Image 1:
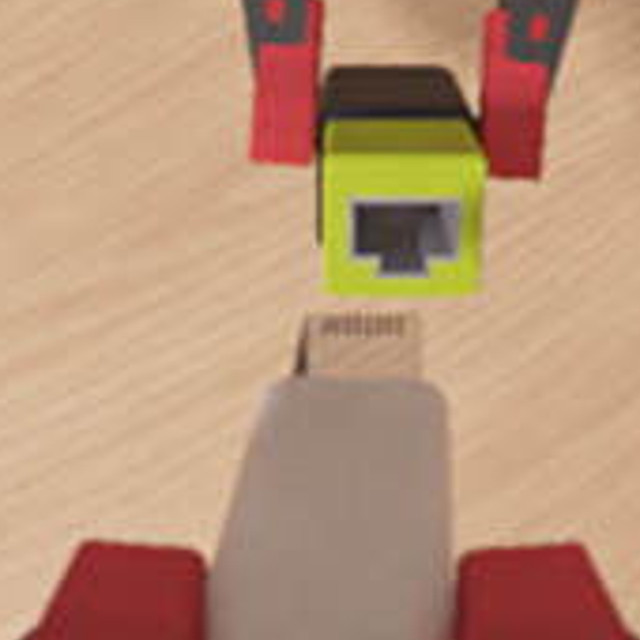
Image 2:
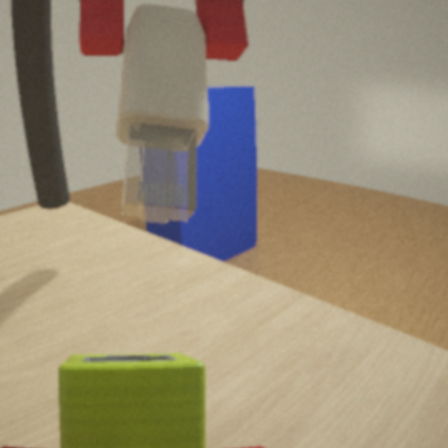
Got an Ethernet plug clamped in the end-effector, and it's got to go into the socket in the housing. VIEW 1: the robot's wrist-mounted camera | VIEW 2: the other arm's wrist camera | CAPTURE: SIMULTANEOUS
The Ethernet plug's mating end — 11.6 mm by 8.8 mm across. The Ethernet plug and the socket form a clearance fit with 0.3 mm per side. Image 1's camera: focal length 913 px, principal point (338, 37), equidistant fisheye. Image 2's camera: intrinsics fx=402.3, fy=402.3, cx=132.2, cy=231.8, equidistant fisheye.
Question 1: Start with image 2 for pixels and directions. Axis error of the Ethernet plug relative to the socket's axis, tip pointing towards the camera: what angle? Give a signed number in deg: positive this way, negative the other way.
3
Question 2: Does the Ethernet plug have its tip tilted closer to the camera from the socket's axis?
yes
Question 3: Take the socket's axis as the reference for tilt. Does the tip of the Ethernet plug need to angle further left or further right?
Further right
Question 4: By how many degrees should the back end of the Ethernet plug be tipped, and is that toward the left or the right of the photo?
4°, toward the left.
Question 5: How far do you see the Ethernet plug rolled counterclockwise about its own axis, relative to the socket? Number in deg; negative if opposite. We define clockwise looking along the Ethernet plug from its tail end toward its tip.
2
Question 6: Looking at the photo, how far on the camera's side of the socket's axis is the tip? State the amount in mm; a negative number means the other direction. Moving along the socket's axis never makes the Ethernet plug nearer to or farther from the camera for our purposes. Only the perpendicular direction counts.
-3
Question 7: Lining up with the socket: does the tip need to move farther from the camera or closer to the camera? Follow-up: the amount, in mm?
closer, 3 mm
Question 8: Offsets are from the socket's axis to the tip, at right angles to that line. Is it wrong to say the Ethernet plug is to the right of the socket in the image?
No
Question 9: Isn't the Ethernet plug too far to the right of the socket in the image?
Yes
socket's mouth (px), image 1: (404, 230)
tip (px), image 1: (365, 341)
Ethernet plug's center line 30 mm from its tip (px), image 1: (339, 554)
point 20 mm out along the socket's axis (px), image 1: (415, 304)
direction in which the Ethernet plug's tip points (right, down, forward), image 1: [0.09, -0.23, 0.97]
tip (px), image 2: (157, 213)
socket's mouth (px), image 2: (129, 359)
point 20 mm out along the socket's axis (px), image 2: (127, 230)
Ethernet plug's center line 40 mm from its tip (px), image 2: (163, 34)
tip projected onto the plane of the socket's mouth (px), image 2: (160, 356)
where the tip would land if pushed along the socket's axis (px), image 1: (361, 247)
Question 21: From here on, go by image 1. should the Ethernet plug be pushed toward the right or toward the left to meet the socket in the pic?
toward the right
